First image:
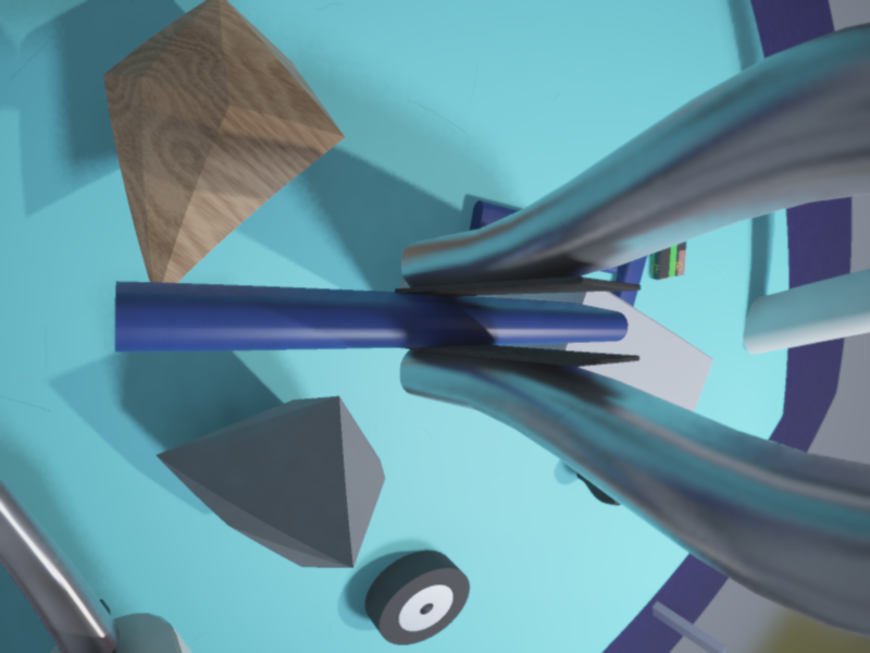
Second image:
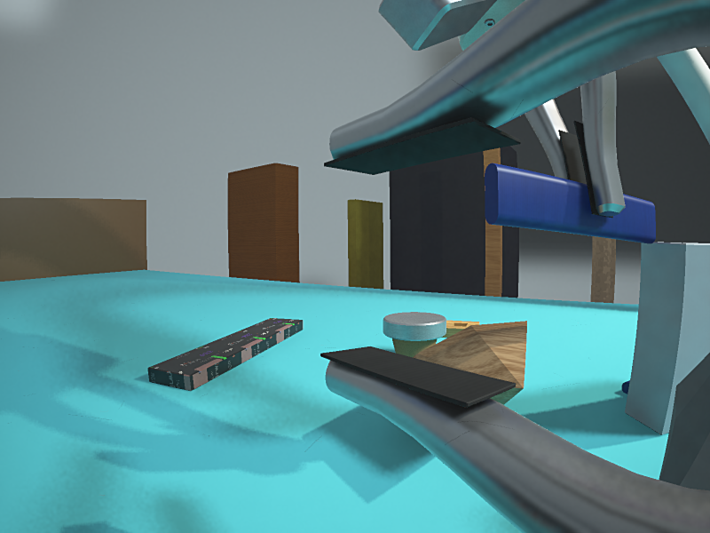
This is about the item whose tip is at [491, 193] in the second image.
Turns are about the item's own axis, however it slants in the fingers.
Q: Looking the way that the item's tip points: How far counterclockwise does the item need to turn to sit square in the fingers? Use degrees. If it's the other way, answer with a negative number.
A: -9
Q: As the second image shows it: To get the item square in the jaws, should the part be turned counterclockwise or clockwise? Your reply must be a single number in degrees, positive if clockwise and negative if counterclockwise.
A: -9
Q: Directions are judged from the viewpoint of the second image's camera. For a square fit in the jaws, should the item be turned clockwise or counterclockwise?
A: Counterclockwise
